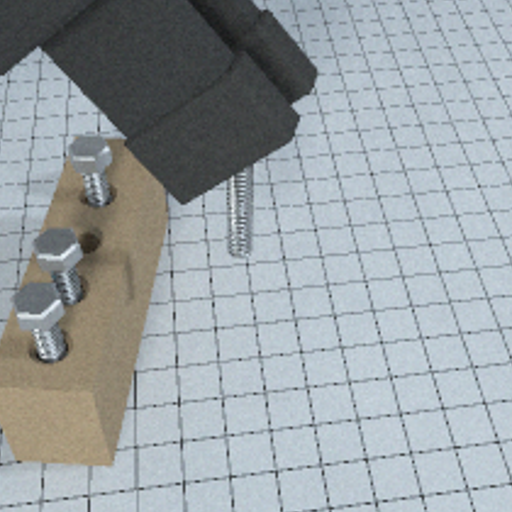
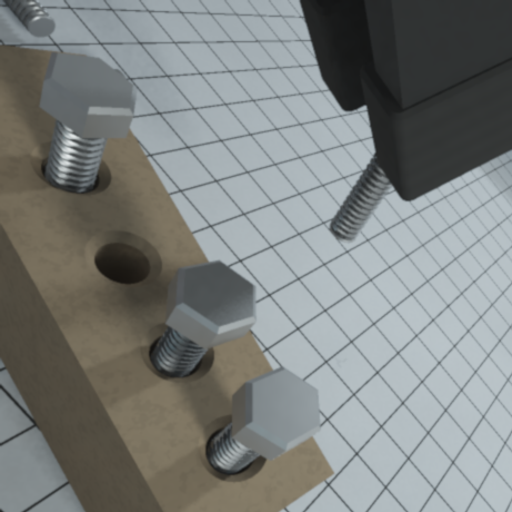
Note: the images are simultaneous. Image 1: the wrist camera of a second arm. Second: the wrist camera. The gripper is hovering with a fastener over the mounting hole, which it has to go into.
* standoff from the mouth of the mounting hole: 2.2 mm
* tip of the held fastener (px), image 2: x=341, y=232
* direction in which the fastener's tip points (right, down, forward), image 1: [-0.04, 0.80, 0.60]
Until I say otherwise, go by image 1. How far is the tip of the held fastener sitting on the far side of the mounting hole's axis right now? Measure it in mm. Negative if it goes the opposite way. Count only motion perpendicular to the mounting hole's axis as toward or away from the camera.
-12.0
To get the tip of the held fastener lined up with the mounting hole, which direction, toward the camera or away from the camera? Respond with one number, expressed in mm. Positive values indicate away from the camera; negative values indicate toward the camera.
+12.0
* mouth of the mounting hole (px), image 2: x=125, y=258
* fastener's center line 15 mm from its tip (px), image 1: x=240, y=191
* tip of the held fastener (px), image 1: x=239, y=251
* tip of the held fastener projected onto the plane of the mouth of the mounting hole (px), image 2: x=335, y=240
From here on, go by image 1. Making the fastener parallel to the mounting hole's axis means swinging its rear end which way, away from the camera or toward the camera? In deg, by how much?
toward, 7 deg
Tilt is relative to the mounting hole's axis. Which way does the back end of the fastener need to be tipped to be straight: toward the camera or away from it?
The back end needs to be tipped toward the camera.
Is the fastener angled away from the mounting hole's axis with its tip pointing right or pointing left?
left
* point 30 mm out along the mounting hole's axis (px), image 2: x=208, y=64
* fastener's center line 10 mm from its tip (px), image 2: x=370, y=189
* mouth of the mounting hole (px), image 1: x=84, y=239
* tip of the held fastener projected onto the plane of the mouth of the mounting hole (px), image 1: x=240, y=259
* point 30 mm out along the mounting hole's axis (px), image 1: x=56, y=127
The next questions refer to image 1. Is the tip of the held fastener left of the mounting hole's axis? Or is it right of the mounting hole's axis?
right
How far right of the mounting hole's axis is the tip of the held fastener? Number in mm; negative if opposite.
+30.4
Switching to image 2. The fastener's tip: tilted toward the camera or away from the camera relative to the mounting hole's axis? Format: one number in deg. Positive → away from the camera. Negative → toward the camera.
-6
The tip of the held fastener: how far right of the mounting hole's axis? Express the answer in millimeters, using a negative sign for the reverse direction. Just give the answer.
+21.2
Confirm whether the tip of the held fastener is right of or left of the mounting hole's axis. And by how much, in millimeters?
right, 21.2 mm
